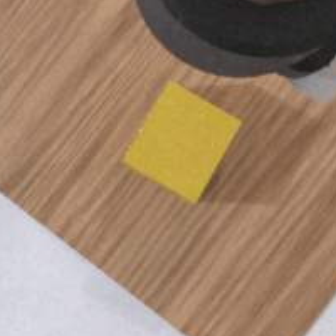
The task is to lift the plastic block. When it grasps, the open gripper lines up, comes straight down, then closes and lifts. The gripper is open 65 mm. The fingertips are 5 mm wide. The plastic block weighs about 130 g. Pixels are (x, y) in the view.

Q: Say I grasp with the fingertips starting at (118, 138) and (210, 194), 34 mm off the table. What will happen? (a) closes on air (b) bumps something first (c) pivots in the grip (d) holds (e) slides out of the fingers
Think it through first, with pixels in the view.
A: Way in: clear.
The fingers overlap it by 20 mm from their tips.
Width at the pads: 48 mm
Once gripped, the pads press on it head-on.
Weight: about 130 g
Center of mass: (178, 143), 17 mm horizontally from the middle of where it's gripped
The pads can hold that.
Answer: d
